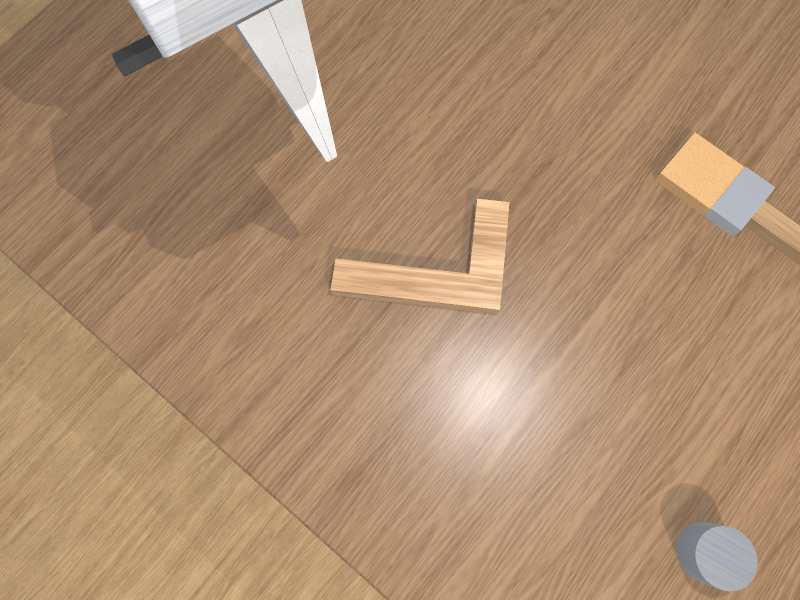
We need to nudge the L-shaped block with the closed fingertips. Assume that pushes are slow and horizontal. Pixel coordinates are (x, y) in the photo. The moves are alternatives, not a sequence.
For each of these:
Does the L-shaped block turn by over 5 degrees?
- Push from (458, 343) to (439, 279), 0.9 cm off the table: No.
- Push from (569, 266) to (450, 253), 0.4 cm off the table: Yes.
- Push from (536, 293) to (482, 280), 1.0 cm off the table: No.
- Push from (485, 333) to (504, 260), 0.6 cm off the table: Yes.
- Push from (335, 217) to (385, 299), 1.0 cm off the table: Yes.
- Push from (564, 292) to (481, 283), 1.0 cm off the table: No.
